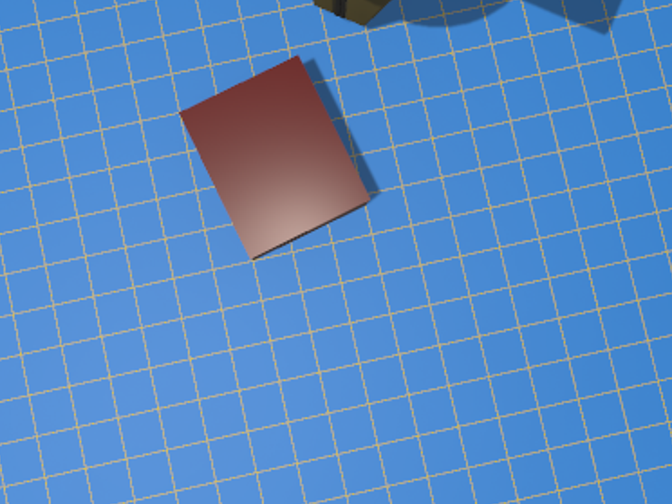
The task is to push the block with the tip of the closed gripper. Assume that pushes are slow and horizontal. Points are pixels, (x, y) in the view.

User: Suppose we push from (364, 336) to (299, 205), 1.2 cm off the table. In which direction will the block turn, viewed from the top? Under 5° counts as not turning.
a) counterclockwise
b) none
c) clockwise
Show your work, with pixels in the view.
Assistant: In the view, it goes mostly up.
The center of mass is at (275, 160).
The push's line passes through the center of mass.
Pushing up, through the center of mass, slides it with almost no turn.
Answer: b
